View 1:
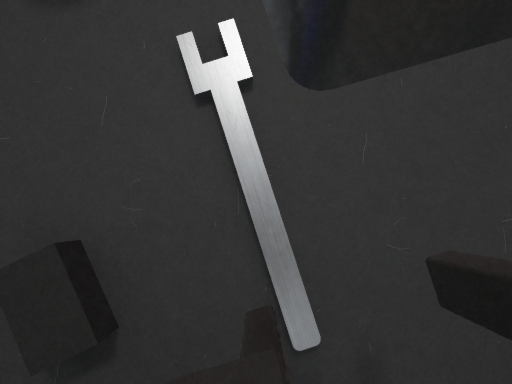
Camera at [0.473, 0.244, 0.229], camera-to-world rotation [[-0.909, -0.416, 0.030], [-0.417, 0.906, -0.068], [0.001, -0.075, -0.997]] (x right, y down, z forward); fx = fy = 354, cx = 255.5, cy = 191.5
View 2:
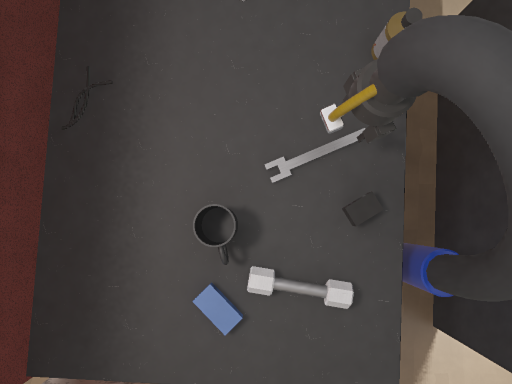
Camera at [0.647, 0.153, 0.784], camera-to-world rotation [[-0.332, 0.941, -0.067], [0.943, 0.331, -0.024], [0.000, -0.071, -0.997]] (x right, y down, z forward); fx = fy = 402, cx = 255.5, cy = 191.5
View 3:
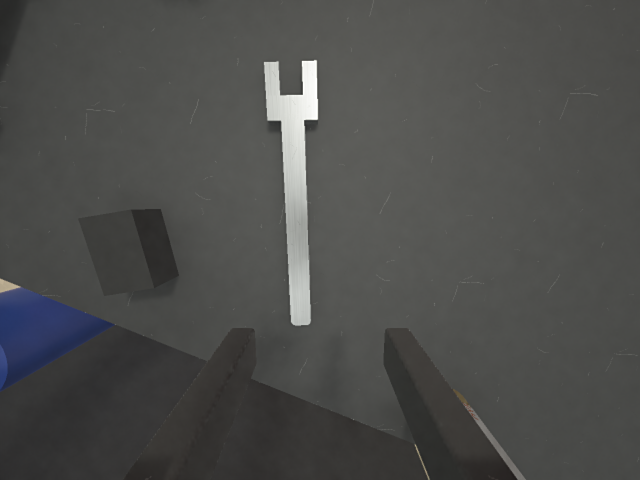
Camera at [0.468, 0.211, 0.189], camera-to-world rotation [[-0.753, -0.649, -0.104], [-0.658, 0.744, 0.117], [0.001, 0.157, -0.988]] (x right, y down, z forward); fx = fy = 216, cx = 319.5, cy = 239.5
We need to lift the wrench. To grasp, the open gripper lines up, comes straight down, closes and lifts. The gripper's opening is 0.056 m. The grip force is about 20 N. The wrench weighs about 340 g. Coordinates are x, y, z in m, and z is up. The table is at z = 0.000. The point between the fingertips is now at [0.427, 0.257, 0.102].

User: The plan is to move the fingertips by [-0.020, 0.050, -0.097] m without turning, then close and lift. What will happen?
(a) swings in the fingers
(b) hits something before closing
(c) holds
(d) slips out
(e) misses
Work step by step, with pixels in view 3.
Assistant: Open fingertips: [269, 329] and [330, 329]
Their height above the table: 0.006 m
Way in: clear.
The fingers overlap it by 0.005 m from their tips.
They meet a corner or a slope.
That's too steep for friction to hold.
Answer: d
